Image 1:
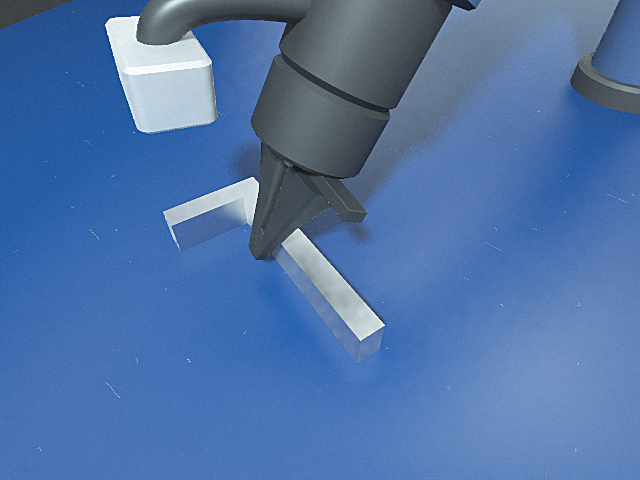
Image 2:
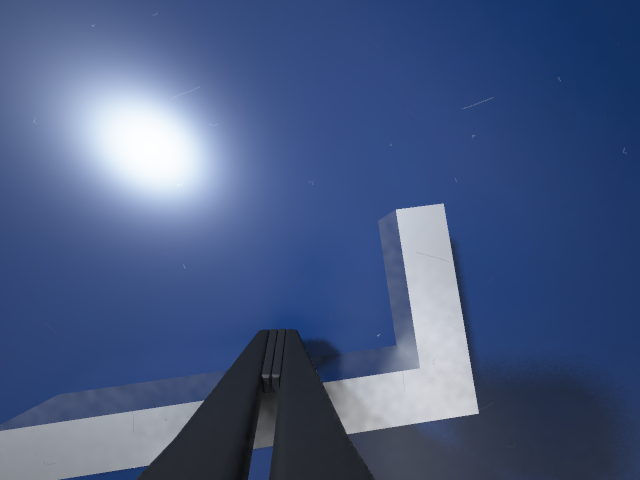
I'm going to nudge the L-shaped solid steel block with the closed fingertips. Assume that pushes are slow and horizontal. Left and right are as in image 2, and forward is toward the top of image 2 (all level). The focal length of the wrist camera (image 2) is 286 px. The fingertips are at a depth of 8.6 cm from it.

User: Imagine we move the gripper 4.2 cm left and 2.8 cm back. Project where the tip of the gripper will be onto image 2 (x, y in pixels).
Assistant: (130, 436)

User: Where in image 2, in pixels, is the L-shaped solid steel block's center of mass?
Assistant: (292, 370)

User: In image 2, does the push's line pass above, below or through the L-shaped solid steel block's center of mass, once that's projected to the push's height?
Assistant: Above it

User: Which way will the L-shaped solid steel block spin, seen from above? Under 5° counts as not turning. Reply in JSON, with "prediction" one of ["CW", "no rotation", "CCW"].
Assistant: {"prediction": "CCW"}

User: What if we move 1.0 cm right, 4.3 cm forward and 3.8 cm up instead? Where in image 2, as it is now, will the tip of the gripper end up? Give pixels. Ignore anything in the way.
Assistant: (311, 144)
